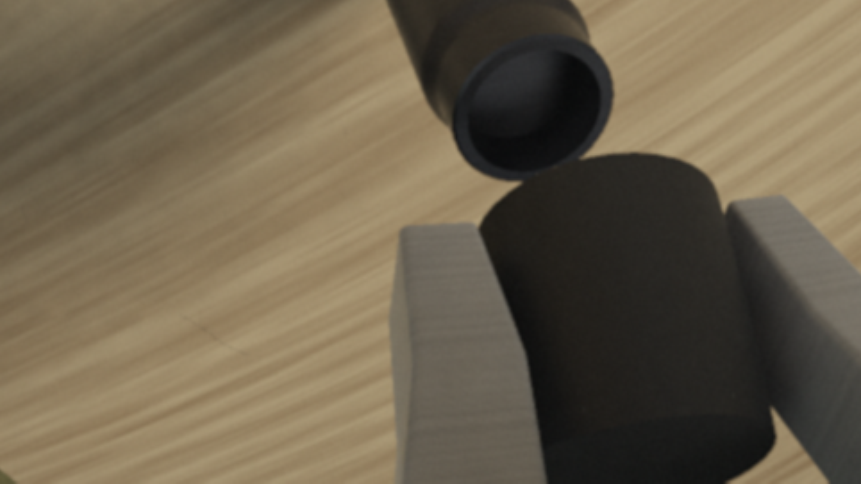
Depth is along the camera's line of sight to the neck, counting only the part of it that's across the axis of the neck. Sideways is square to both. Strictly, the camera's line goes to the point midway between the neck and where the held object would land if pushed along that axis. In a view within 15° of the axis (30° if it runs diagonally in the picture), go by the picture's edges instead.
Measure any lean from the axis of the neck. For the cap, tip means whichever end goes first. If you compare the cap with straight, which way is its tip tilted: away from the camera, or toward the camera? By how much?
Toward the camera, 12 degrees
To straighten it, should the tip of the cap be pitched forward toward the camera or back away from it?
The tip should be pitched back away from the camera.
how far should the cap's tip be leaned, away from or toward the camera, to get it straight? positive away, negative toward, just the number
+12°
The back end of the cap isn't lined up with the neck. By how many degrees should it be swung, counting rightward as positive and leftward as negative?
+15°
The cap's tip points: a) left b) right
b
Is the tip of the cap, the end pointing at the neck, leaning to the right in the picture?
Yes
